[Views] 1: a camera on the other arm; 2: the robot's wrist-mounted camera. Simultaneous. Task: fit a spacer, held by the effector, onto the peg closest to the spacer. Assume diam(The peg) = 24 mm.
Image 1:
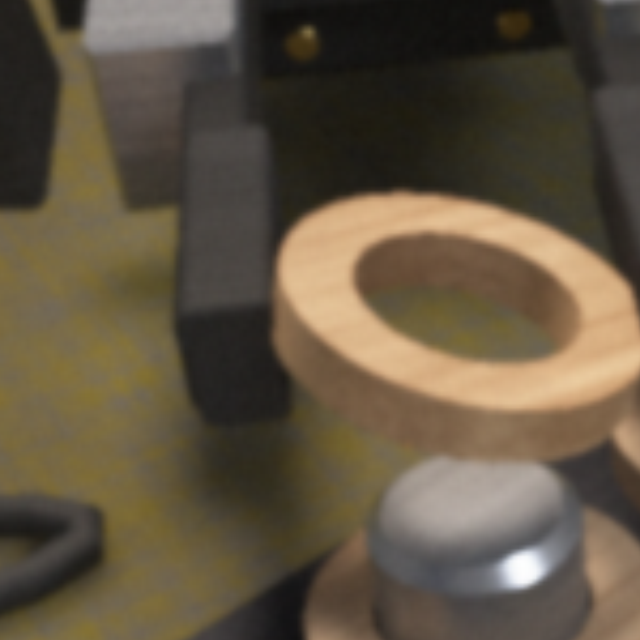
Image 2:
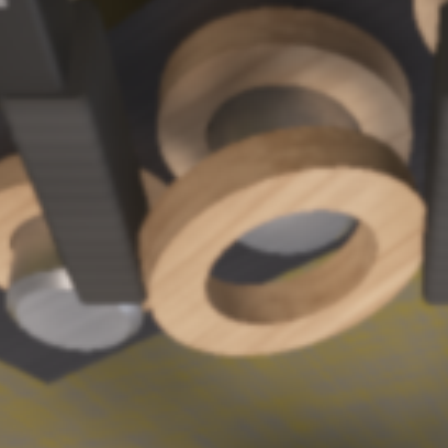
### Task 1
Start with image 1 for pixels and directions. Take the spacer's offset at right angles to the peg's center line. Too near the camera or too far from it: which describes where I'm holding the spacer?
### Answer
Too far from it.

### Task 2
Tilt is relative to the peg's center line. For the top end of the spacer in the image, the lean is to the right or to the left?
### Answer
right

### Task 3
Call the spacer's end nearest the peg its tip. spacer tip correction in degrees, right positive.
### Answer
17

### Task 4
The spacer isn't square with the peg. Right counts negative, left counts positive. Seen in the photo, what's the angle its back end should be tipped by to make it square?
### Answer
17°
